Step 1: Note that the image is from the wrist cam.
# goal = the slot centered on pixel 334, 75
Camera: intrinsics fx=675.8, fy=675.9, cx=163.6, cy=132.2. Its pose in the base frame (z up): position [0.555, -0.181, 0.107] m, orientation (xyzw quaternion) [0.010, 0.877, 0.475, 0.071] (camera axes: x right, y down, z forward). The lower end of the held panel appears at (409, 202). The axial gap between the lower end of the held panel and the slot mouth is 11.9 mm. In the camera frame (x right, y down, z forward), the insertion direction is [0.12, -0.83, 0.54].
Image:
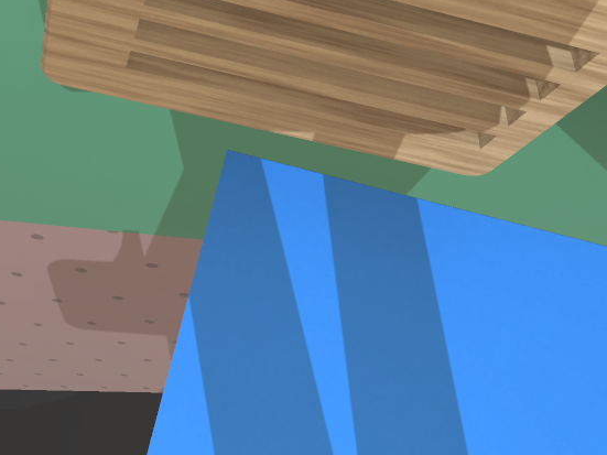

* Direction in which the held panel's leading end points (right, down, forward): [0.26, -0.80, 0.54]
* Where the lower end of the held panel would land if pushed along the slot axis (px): (403, 142)

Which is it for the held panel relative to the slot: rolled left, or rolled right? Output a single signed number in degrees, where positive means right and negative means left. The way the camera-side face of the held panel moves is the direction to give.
-10

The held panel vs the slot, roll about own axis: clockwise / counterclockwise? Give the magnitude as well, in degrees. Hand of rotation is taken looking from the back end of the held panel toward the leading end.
10 degrees counterclockwise

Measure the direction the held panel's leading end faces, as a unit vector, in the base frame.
[-0.15, 0.03, -0.99]

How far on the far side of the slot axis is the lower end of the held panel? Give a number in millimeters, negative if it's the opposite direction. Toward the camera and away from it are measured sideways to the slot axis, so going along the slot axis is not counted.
21

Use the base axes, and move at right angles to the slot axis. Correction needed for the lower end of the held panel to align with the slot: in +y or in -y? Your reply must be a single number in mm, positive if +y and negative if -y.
-18

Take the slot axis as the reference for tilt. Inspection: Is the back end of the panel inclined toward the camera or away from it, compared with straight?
The back end is inclined 4° toward the camera.

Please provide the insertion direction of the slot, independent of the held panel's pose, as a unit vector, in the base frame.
[0.00, 0.00, -1.00]

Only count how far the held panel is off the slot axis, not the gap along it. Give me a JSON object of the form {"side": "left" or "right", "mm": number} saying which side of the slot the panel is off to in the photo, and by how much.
{"side": "right", "mm": 11}

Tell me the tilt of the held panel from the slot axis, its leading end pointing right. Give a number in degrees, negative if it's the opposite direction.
8

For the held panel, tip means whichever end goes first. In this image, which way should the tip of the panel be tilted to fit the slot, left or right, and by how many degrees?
Left, 8 degrees

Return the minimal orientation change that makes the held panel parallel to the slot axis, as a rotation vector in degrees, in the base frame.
[-2, -8, 0]
